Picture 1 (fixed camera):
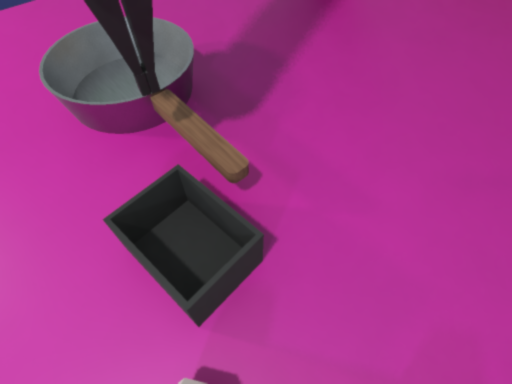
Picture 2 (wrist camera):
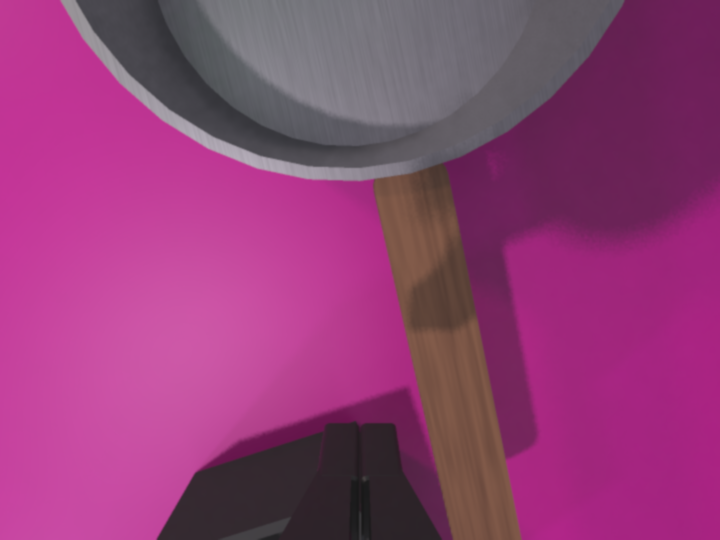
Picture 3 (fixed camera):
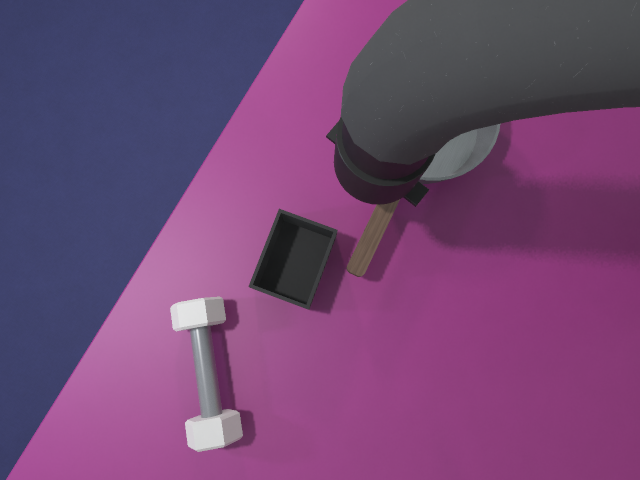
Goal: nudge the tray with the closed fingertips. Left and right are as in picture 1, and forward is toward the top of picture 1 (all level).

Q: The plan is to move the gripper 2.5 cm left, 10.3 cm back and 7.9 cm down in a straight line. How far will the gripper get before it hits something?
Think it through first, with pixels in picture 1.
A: Path of the gripper's tip: (149, 89) to (122, 251)
Height above the table: 9.7 cm to 1.8 cm
After 8.0 cm, a finger hits the tray at (142, 190).
Answer: About 8.0 cm
